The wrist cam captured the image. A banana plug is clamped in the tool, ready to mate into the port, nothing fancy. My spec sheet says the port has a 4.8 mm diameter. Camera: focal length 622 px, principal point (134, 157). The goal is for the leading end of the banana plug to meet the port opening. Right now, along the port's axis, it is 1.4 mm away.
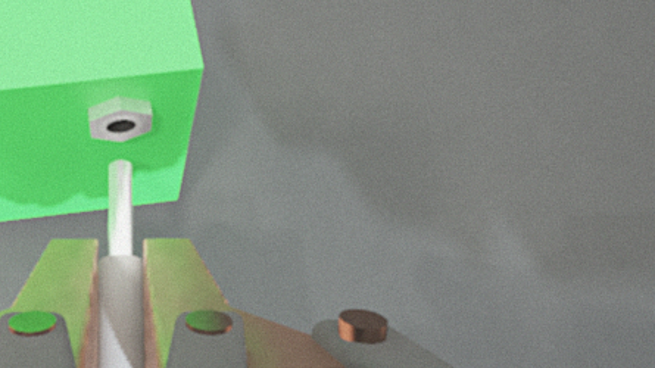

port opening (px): (121, 126)
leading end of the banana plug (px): (120, 163)
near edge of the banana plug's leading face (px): (120, 159)
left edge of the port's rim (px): (106, 128)
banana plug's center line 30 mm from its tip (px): (120, 339)
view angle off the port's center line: 63°
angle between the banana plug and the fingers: 49°
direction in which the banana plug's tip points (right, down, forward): [-0.01, -0.86, 0.50]
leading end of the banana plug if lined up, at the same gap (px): (122, 134)
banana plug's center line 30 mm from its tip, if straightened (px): (144, 342)
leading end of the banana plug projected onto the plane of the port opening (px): (119, 156)
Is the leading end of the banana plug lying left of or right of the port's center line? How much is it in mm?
left, 1 mm
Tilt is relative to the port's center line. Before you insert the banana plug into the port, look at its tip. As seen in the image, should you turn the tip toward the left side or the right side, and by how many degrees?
The left side, 6 degrees
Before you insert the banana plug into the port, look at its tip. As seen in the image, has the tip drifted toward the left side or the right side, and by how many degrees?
The right side, 6 degrees
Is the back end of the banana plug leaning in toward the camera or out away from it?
toward
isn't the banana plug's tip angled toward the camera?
no
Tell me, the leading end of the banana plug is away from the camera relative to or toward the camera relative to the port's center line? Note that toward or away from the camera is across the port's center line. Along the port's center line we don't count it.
away
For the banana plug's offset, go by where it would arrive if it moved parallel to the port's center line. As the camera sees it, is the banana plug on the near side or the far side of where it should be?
the far side
